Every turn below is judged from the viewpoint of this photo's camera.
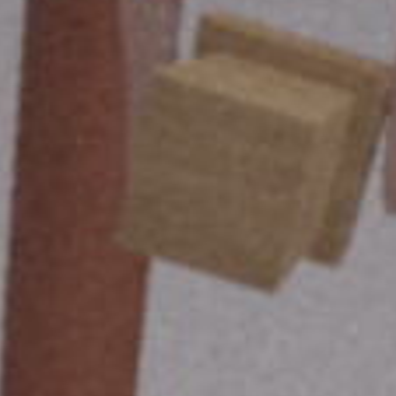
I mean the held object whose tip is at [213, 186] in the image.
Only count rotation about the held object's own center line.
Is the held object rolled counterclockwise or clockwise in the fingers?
Clockwise
